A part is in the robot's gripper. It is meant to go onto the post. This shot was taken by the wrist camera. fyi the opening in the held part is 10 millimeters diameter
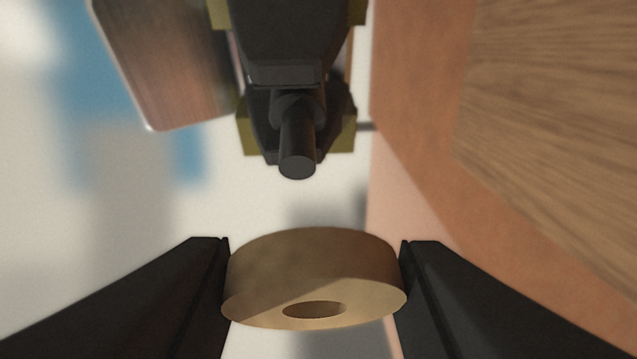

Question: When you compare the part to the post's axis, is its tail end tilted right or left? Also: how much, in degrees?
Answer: right, 1°
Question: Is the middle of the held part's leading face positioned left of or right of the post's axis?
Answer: right
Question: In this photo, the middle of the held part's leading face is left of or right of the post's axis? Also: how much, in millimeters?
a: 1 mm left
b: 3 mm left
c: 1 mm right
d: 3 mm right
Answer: d
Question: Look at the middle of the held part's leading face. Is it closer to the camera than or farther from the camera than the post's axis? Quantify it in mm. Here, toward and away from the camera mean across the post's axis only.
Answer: 0 mm
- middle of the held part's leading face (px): (313, 266)
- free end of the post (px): (297, 168)
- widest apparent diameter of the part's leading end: 167 px
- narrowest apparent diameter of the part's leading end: 67 px
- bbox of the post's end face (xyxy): [278, 155, 316, 180]
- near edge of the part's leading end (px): (315, 224)
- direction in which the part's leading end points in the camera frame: [-0.06, -0.78, 0.63]
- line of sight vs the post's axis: 49°
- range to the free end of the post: 6.0 cm
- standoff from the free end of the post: 21 mm
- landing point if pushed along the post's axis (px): (310, 168)
